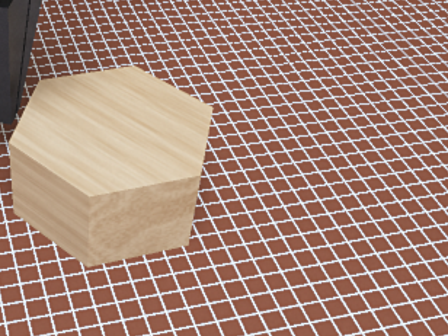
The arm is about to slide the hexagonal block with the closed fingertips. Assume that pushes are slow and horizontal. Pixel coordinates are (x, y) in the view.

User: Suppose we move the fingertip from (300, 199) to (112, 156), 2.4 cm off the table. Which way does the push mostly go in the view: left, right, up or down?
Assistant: left

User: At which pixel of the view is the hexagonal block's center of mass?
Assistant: (112, 160)

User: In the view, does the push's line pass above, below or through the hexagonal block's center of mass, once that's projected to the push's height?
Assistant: Through it

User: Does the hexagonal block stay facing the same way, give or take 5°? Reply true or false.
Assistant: true
